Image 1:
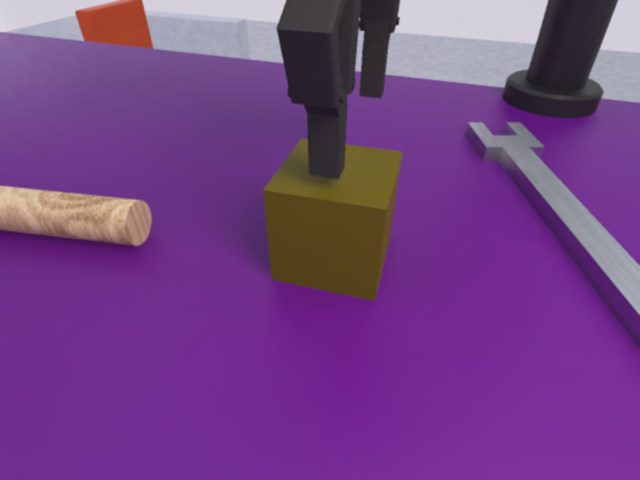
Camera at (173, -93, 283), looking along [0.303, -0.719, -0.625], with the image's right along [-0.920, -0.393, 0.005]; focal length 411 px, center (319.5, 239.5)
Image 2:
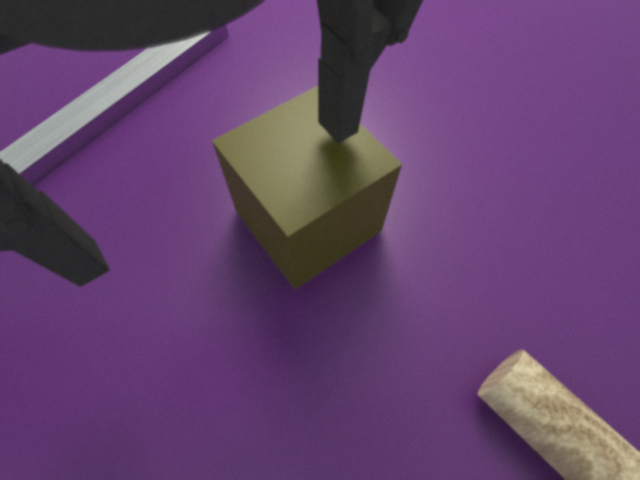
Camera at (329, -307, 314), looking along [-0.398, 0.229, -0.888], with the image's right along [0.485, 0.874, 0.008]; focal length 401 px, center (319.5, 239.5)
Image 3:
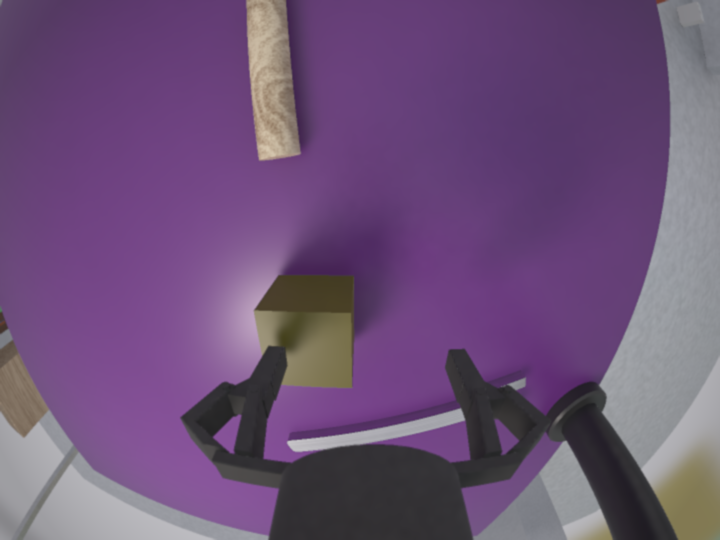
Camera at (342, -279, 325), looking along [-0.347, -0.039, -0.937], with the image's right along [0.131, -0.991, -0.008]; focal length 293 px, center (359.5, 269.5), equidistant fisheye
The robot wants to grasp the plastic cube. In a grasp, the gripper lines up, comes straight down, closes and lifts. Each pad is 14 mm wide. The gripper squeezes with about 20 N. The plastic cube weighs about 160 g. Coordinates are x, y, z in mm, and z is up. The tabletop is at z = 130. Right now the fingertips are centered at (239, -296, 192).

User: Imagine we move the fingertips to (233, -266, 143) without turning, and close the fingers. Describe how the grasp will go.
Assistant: It's held firmly, and lifts cleanly.
